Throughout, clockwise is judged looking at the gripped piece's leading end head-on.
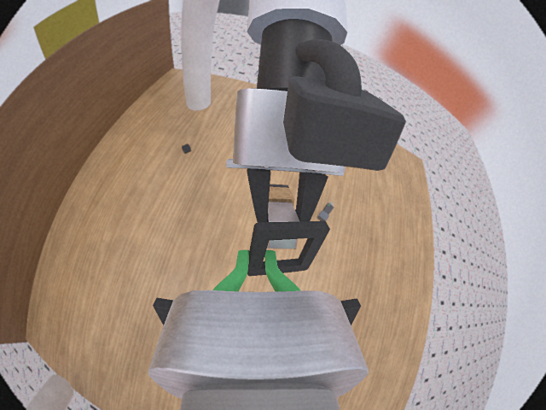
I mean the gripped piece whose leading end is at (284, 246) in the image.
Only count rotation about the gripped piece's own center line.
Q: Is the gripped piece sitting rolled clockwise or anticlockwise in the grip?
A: Anticlockwise
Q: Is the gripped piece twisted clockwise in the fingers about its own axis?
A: No
